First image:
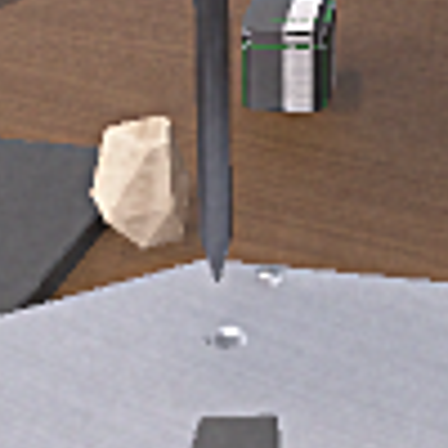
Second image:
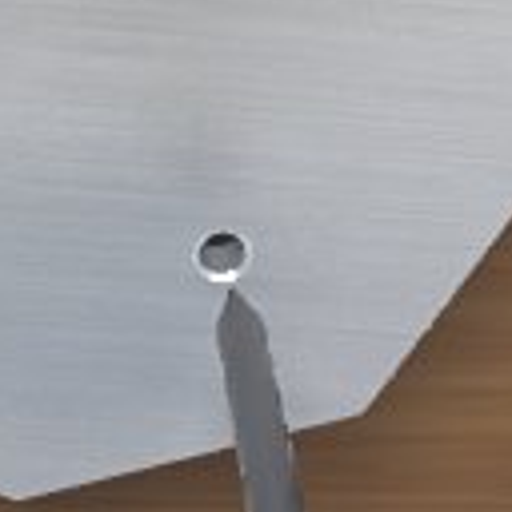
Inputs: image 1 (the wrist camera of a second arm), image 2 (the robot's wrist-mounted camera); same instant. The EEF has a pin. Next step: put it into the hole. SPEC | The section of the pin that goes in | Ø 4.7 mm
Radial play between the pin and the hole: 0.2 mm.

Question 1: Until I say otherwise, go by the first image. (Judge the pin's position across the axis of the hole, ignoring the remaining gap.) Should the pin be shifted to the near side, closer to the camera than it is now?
No
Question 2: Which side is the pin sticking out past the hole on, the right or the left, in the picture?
left
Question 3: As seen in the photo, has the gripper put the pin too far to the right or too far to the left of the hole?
It has put it too far to the left.
